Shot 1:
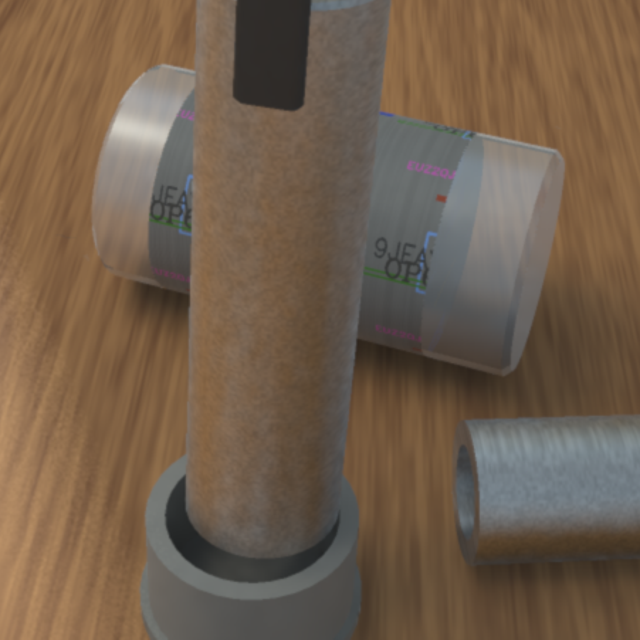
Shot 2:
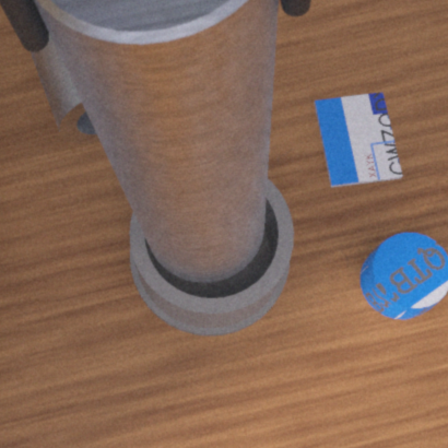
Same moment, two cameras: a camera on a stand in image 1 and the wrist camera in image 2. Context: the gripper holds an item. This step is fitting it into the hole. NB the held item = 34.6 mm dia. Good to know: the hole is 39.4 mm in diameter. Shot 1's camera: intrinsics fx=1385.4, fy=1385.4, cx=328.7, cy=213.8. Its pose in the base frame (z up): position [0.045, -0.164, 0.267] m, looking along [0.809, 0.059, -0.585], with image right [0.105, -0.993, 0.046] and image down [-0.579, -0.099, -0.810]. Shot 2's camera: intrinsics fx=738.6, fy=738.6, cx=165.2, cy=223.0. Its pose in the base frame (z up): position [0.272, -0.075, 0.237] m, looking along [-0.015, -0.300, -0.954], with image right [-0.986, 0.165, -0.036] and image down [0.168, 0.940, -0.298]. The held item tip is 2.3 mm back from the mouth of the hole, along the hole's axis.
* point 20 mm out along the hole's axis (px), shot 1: [254, 450]
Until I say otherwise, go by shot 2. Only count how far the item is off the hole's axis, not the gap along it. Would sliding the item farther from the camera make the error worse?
Yes
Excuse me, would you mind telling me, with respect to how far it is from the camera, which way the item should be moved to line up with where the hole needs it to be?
Nearer the camera
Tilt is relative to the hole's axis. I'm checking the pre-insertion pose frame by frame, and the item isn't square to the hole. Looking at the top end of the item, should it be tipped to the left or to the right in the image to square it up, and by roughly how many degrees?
To the right, about 4°
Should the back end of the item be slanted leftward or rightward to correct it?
It should be slanted rightward.
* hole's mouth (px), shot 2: [211, 232]
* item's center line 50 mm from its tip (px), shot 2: [192, 158]
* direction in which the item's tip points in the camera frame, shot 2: [0.11, 0.30, 0.95]
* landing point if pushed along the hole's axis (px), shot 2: [204, 227]
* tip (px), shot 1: [262, 501]
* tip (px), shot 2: [204, 224]
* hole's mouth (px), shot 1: [252, 513]
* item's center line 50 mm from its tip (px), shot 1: [273, 323]
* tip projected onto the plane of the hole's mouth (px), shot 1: [262, 508]
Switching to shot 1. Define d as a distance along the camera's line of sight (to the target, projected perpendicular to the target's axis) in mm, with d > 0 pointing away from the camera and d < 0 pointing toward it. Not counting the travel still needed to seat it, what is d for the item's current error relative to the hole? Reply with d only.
1.4
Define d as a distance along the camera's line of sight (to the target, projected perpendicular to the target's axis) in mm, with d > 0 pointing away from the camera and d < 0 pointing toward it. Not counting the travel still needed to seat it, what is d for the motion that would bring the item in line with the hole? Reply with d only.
-1.4
